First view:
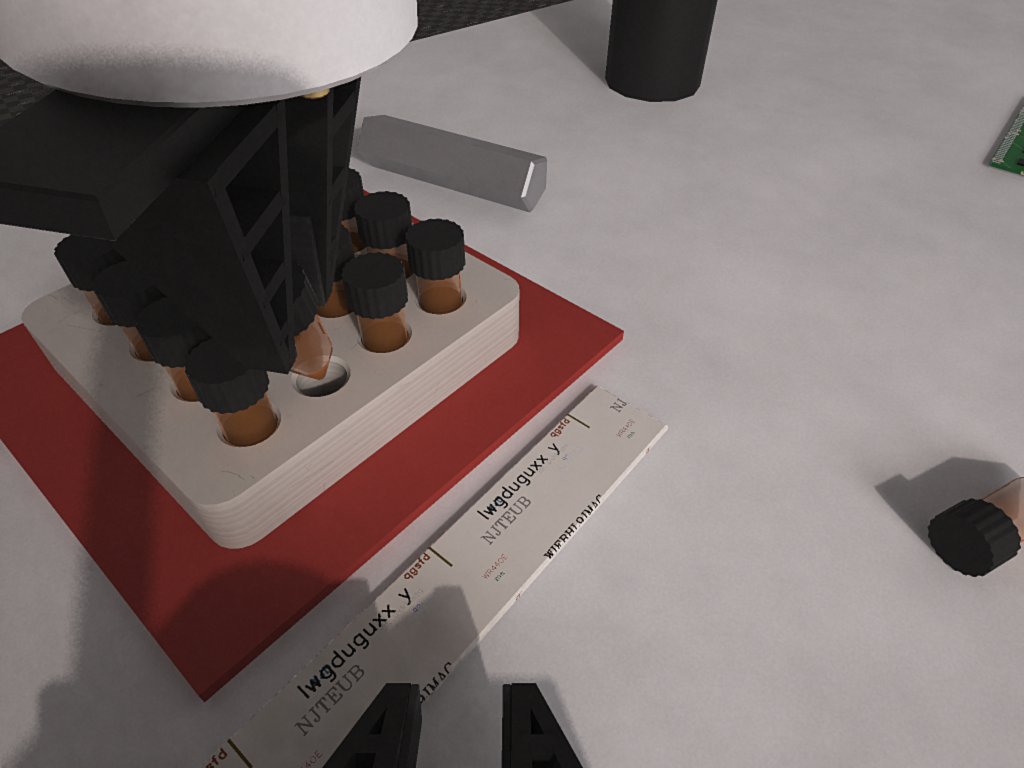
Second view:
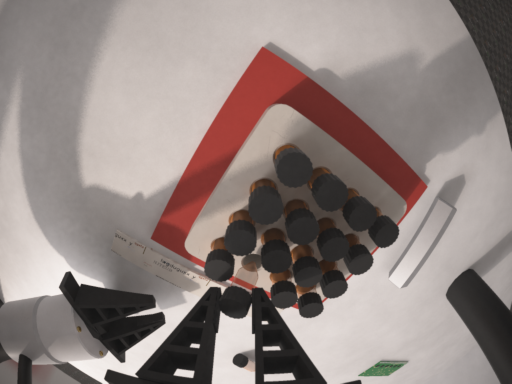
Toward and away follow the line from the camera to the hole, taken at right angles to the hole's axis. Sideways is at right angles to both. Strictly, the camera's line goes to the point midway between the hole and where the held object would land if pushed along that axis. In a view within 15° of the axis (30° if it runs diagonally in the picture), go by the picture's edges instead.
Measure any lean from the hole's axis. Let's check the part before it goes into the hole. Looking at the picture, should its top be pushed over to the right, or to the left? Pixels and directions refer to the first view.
Right

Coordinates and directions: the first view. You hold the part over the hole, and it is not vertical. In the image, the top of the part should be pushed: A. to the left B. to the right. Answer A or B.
B

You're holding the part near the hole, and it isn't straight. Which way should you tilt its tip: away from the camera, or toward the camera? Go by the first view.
toward

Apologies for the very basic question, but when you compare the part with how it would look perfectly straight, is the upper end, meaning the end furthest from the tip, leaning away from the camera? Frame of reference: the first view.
No

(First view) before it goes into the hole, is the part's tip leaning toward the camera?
no
